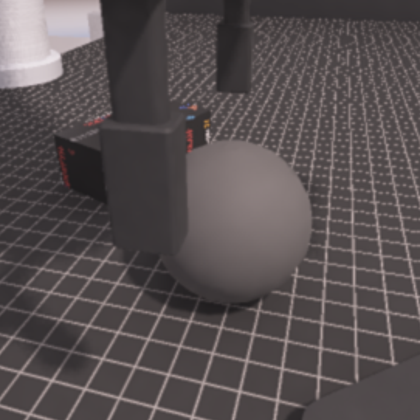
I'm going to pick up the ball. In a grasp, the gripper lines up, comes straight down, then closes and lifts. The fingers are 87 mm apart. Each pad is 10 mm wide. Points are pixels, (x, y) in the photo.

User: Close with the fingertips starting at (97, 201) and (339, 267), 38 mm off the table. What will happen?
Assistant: It slips out as the fingers close.
